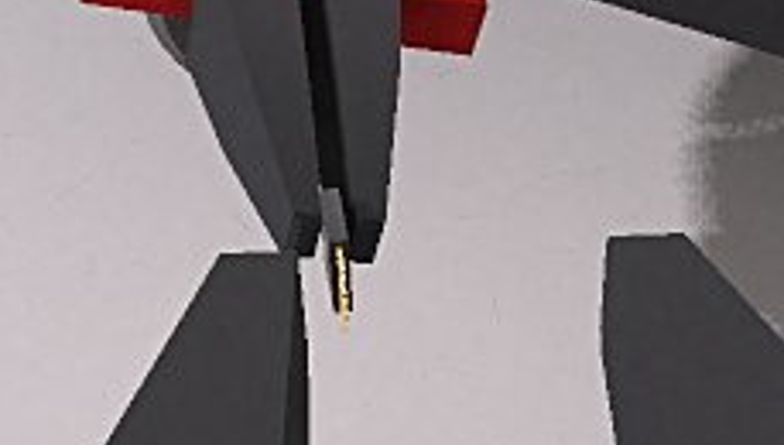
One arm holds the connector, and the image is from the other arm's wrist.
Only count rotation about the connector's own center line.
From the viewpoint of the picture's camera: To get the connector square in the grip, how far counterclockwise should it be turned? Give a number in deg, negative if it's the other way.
-15
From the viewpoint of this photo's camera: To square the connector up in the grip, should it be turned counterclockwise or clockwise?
clockwise
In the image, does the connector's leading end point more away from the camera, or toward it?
toward
